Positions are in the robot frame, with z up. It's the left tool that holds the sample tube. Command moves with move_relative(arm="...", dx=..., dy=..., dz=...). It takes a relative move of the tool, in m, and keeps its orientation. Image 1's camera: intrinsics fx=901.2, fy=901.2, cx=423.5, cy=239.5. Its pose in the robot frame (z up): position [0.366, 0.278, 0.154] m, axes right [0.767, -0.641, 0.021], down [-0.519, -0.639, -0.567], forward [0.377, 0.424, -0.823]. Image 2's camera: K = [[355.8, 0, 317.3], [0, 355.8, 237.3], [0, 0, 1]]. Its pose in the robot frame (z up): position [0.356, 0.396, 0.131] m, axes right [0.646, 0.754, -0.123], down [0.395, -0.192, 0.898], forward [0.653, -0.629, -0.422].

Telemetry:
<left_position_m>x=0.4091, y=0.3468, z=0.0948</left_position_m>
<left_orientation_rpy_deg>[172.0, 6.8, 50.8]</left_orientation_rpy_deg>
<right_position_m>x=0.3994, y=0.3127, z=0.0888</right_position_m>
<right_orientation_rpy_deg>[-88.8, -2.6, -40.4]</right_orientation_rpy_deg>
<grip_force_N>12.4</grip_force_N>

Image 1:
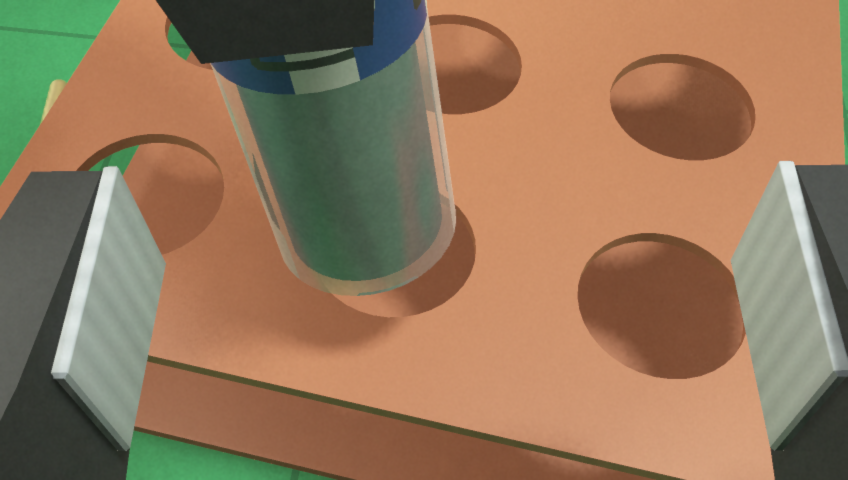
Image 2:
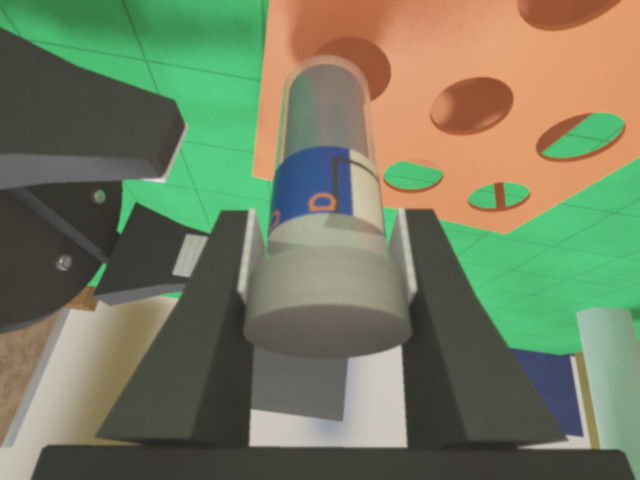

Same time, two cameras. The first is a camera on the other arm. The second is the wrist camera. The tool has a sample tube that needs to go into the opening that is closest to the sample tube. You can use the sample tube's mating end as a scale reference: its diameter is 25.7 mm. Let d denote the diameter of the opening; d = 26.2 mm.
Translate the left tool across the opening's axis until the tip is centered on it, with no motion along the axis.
move_relative(arm="left", dx=0.0068, dy=0.0025, dz=0.0000)
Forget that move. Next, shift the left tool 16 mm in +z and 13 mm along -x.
move_relative(arm="left", dx=-0.0130, dy=0.0000, dz=0.0160)
